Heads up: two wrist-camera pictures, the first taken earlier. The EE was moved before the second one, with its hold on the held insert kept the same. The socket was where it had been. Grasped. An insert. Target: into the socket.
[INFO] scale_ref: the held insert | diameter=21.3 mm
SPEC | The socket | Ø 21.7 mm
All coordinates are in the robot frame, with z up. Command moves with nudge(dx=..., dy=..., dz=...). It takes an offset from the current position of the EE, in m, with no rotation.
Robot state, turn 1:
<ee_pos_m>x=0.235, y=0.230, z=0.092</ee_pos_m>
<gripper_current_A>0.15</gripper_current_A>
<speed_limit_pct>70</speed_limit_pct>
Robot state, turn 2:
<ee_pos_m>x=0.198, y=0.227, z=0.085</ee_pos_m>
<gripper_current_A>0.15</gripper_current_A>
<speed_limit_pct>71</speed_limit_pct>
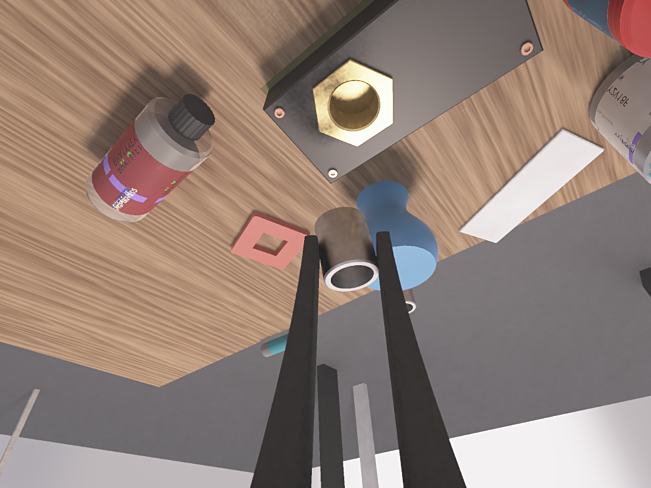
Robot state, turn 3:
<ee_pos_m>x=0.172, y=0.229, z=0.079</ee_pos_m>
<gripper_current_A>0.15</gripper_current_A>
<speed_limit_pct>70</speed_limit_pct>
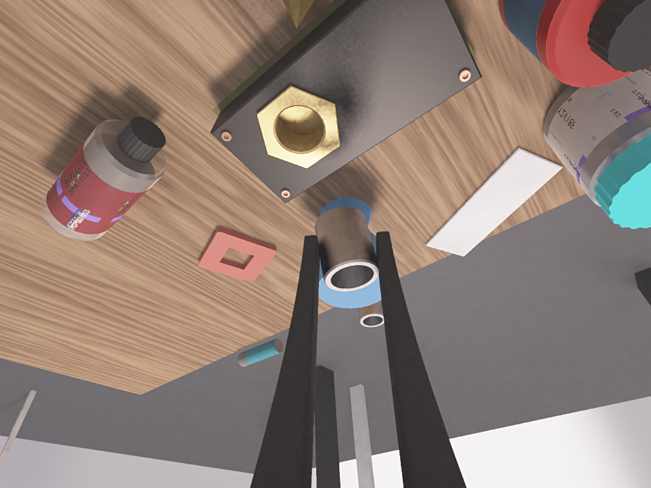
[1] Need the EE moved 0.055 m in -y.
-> nudge(dx=0.000, dy=-0.055, dz=0.000)
